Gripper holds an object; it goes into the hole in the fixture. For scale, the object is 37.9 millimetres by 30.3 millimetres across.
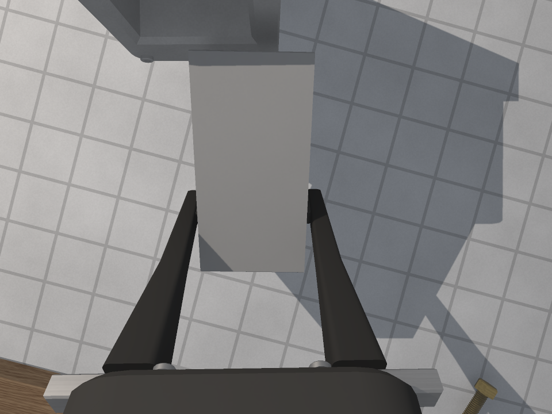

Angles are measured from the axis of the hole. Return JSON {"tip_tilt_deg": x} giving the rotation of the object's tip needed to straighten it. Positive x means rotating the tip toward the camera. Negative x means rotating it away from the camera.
{"tip_tilt_deg": -20}
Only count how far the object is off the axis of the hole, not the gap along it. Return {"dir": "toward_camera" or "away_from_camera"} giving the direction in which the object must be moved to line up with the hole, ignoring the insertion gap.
{"dir": "toward_camera"}
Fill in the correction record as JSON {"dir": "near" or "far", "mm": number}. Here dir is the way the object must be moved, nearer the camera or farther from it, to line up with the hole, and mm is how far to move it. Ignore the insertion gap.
{"dir": "near", "mm": 2.9}
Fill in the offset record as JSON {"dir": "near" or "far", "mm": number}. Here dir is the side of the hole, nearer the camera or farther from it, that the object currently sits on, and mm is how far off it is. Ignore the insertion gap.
{"dir": "far", "mm": 2.9}
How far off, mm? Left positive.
-21.6 mm
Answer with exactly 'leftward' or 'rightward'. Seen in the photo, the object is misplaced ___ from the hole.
rightward
